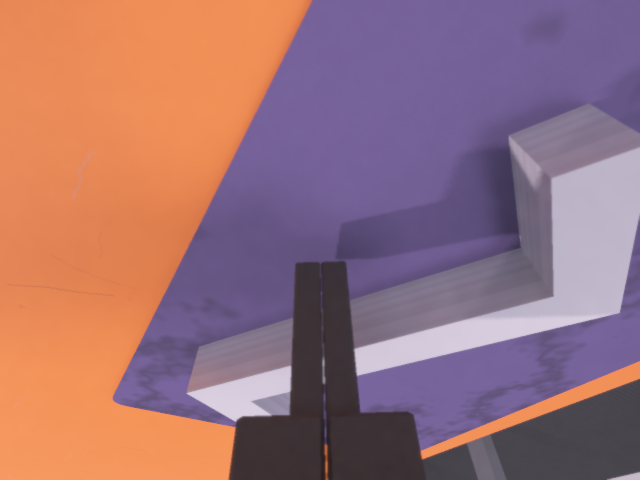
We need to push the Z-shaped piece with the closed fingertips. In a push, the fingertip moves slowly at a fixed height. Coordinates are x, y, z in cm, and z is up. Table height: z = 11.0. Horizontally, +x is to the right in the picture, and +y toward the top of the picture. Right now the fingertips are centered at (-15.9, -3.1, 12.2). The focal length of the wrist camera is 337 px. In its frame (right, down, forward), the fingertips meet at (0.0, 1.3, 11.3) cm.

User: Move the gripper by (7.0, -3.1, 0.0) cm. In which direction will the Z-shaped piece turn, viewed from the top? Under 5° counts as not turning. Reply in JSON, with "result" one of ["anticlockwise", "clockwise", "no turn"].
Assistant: {"result": "clockwise"}
